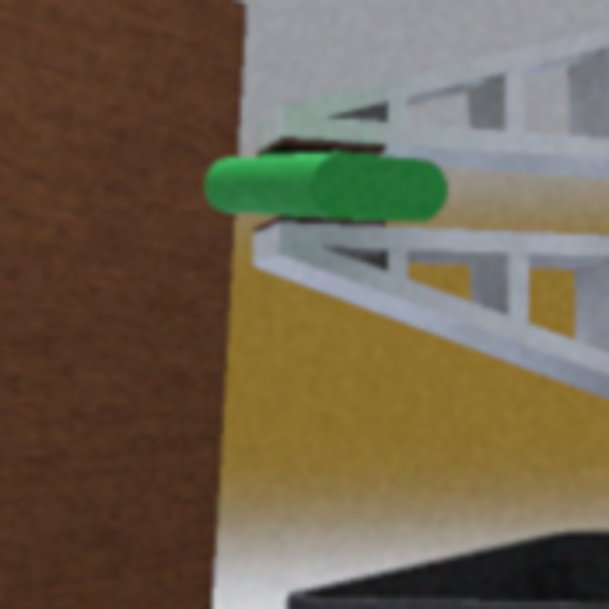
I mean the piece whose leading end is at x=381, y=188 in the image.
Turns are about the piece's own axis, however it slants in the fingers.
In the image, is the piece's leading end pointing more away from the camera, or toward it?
toward
